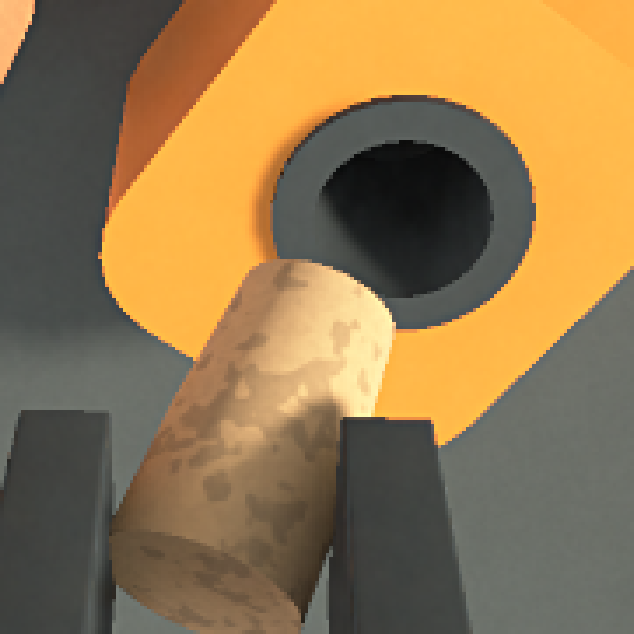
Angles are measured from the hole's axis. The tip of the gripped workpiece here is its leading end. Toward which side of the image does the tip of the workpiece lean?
Right
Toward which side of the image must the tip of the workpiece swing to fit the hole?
Left
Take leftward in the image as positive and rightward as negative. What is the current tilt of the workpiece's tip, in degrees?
-21°
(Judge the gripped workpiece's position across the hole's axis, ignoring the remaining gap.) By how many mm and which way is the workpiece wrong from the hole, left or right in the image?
8 mm left
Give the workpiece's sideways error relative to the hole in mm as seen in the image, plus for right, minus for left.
-8 mm
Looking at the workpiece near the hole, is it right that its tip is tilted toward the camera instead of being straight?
Yes
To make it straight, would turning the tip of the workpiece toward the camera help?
No
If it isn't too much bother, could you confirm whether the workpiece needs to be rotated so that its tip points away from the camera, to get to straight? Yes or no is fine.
Yes
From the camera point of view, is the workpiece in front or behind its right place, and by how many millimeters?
In front, 4 mm
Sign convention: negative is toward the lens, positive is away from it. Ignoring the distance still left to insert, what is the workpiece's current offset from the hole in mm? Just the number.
-4
